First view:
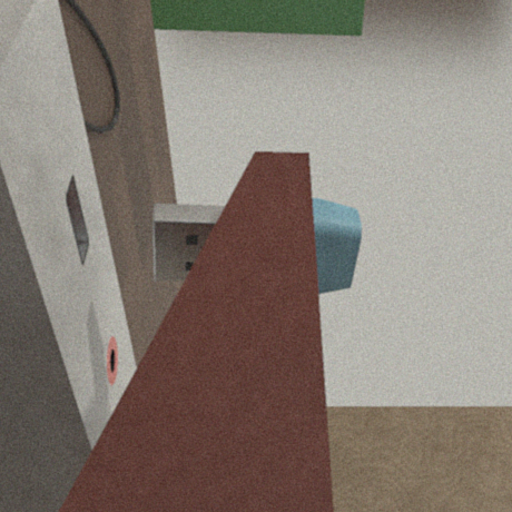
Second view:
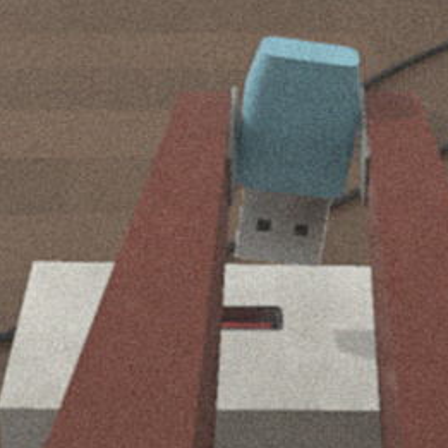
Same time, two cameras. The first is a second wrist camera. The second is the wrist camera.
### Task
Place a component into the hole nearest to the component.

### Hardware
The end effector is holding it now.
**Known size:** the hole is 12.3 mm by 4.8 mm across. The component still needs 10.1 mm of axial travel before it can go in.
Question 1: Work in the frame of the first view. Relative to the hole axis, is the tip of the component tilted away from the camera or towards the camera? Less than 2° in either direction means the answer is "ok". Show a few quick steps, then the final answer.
Tip at (153, 242)
30 mm back along its center line: (345, 248)
If it were straight, that would be at (349, 245)
The difference has a component of 2.0 px away from the camera
At about 0.53 px/mm, that's 2.0 / 0.53 = 3.8 mm
Its tail end leans asin(3.8 / 30) = 7° that way, so its tip points towards the camera
So: Towards
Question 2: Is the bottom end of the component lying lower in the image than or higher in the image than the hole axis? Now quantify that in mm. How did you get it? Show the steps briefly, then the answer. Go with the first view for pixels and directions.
Tip at (153, 242), hole at (77, 221)
Gap along the axis ≈ 10.1 mm
Pushed straight in, it lands at (86, 241)
Its miss has a component of 20.4 px down in the image
Scale that way ≈ 6.76 px/mm
Offset = 20.4 / 6.76 = 3.0 mm
So: 3.0 mm lower
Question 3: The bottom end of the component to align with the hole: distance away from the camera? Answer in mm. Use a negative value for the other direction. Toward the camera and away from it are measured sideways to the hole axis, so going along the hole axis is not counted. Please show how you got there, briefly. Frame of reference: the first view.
The first view: tip at (153, 242), hole at (77, 221)
The second view: tip at (276, 255), hole at (237, 317)
Let g be the gap along the axis, d the offset away from the first view's camera, and s the offset downward in the first view
s ≈ 3.0 mm
In the first view it looks 11.0 mm out along the axis: 0.97 g + 0.25 d = 11.0
In the second view it looks 5.3 mm across the axis (right is positive): 0.64 d + 0.77 s = 5.3
Solving: g = 10.1 mm, d = 4.7 mm
So: -4.7
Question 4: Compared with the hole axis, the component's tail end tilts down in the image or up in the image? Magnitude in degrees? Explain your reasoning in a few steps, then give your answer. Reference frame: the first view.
Tip at (153, 242)
30 mm back along its center line: (345, 248)
If it were straight, that would be at (349, 245)
The difference has a component of 3.9 px down in the image
At about 6.35 px/mm, that's 3.9 / 6.35 = 0.6 mm
Its tail end leans asin(0.6 / 30) = 1° that way, so its tip points up in the image
So: 1° down
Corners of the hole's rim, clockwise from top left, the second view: (195, 306), (279, 307), (280, 328), (194, 327)
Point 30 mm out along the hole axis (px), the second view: (244, 138)
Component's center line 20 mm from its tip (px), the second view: (297, 128)
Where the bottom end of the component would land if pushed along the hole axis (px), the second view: (273, 311)
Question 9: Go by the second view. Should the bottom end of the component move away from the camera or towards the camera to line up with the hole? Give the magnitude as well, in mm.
1.7 mm towards
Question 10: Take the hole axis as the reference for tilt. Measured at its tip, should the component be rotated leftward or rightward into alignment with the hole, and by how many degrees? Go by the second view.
Rightward, 5°
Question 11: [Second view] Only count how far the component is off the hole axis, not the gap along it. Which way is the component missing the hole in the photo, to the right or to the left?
It's missing it to the right.
